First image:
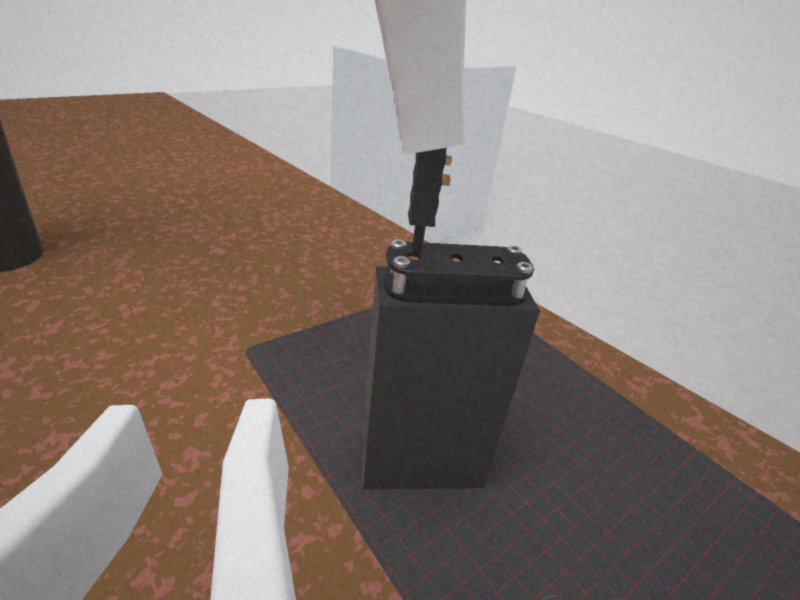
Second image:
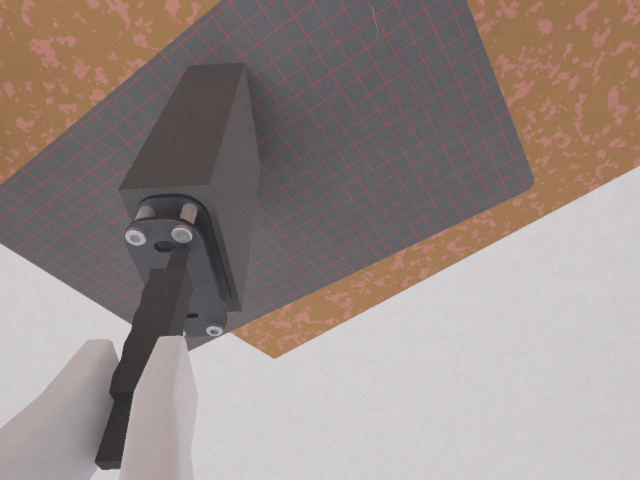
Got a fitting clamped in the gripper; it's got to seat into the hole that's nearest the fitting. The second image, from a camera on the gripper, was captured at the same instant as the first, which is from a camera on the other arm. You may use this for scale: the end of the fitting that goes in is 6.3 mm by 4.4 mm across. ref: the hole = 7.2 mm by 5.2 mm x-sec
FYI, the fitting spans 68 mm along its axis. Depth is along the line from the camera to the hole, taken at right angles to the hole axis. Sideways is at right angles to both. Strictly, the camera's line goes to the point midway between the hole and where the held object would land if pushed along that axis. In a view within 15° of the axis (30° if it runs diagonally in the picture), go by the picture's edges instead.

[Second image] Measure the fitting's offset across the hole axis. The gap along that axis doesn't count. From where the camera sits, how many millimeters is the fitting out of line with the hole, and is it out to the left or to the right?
5.4 mm, to the right

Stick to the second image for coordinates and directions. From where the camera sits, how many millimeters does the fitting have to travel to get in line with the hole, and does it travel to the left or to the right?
5.4 mm, to the left
